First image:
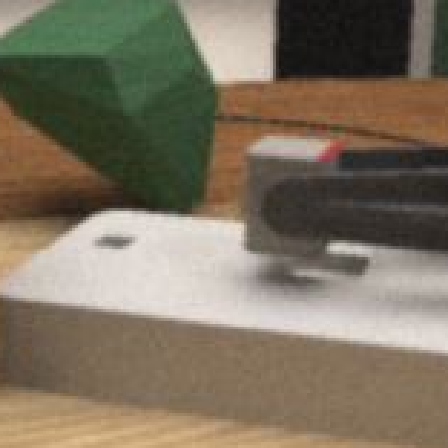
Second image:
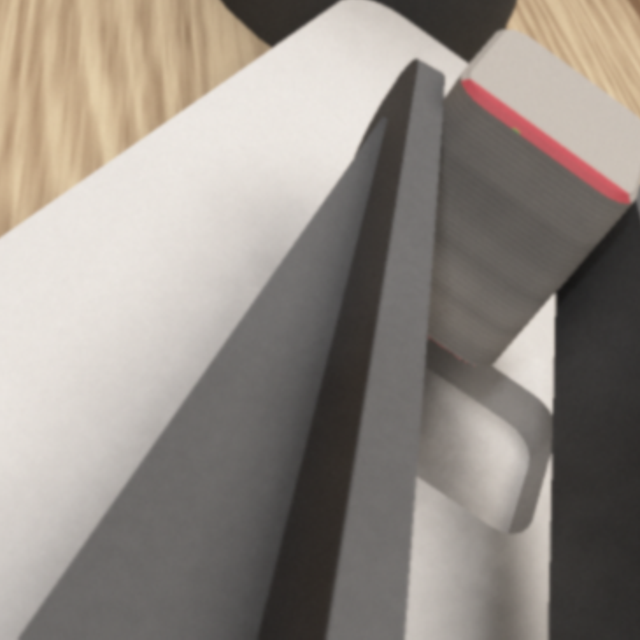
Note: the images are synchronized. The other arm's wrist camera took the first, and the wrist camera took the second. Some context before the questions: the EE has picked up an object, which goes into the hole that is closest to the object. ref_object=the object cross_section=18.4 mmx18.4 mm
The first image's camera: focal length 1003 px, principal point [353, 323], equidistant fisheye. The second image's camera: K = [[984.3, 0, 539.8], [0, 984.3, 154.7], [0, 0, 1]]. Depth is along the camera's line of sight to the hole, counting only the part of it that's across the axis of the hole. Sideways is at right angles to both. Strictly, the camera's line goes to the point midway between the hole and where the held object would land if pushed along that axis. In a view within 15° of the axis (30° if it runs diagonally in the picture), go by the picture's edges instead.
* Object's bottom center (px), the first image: [289, 246]
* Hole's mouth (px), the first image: [326, 264]
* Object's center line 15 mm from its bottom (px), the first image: [291, 182]
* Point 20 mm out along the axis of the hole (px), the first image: [330, 184]
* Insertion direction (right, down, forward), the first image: [-0.06, 0.92, 0.38]
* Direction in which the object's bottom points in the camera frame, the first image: [-0.06, 0.92, 0.38]
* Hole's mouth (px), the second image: [466, 421]
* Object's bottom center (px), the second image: [435, 276]
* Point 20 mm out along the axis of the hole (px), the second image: [580, 290]
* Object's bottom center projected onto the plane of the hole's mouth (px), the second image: [400, 322]
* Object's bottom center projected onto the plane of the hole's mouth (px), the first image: [288, 275]

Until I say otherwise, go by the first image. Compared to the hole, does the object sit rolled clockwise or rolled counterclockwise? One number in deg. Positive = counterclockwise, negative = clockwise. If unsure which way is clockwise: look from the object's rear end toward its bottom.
-1

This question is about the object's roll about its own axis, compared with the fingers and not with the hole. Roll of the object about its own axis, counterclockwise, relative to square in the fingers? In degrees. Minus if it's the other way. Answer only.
-15

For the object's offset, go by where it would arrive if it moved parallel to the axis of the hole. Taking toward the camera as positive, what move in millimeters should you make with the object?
-9 mm

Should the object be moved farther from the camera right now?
Yes

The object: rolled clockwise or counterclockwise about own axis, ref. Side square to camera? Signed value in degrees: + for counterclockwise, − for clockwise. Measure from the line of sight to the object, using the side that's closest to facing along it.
-14

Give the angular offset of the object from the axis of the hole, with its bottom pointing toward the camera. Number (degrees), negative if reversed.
0
